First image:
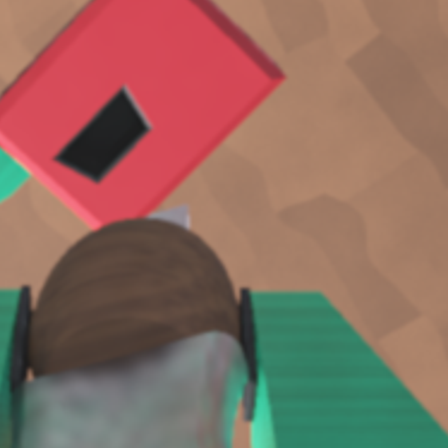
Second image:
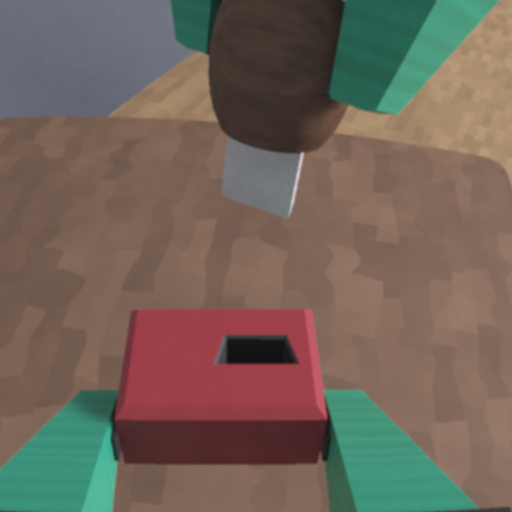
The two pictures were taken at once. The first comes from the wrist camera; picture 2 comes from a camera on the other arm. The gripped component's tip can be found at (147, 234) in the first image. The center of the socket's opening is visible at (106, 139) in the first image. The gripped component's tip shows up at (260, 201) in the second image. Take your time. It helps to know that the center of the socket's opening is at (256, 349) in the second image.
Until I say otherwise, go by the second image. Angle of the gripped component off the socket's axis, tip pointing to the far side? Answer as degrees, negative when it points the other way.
-2
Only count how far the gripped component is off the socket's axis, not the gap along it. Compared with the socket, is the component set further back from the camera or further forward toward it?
Further back
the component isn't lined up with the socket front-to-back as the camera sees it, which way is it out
back, away from the camera
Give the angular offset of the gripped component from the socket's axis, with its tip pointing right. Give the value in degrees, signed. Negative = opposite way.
-6
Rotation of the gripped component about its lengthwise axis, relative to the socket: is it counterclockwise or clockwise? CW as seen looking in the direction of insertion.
Clockwise
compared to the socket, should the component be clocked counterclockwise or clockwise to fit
counterclockwise
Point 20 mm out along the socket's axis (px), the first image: (102, 174)
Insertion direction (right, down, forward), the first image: [0.03, -0.32, 0.95]
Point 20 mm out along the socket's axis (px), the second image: (260, 265)
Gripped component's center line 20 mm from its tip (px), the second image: (278, 92)
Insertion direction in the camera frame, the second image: [0.00, 0.67, 0.75]
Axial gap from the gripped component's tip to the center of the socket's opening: 27.5 mm
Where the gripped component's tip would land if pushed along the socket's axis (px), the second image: (255, 319)
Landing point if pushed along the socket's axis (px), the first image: (145, 177)
